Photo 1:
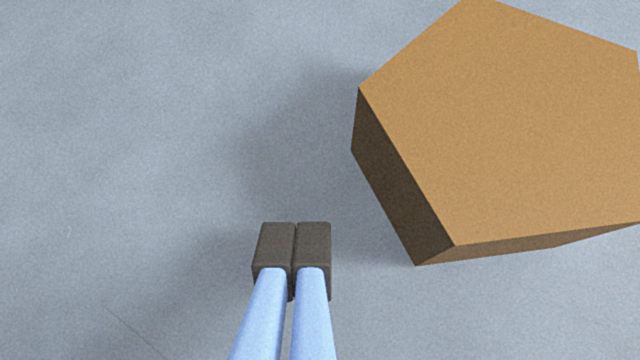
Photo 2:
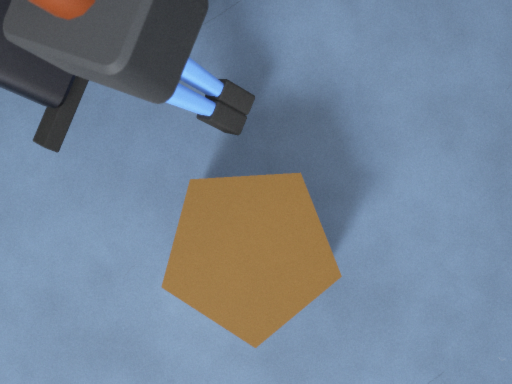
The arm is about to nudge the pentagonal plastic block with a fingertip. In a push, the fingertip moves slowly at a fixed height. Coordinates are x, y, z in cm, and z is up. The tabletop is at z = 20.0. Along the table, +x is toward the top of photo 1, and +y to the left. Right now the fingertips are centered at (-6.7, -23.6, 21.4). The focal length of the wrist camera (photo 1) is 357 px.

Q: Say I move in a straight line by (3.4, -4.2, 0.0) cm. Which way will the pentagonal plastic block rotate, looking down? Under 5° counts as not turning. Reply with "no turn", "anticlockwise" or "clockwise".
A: clockwise

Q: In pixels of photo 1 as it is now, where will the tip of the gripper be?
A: (422, 139)

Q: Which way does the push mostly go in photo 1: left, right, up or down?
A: right

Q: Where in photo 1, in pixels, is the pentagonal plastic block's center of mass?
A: (481, 143)
